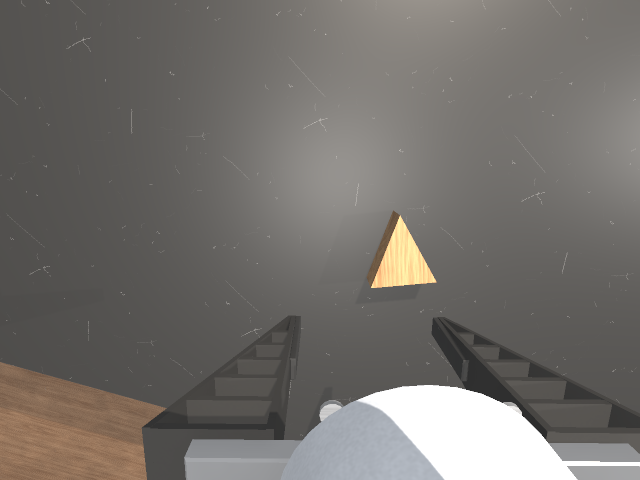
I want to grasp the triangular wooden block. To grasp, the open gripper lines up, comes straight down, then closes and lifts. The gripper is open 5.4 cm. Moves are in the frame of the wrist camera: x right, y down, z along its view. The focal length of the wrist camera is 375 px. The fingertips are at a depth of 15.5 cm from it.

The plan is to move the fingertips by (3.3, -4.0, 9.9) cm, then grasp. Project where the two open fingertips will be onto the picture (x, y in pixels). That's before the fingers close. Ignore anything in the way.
(357, 231) and (437, 232)

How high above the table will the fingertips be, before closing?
1.2 cm

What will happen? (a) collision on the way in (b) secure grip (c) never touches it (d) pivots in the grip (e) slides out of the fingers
b

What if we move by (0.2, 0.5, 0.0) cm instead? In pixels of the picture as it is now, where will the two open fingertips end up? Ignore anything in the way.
(305, 335) and (436, 337)

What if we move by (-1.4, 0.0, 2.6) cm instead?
(274, 312) and (386, 313)

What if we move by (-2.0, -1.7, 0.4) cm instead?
(254, 281) and (381, 283)

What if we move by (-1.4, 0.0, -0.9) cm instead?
(262, 329) and (401, 330)

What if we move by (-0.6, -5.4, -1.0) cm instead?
(285, 188) and (424, 190)

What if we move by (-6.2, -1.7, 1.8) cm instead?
(167, 277) and (285, 279)

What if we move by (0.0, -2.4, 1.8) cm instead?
(302, 263) and (420, 264)

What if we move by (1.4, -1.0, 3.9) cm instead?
(332, 287) and (437, 288)
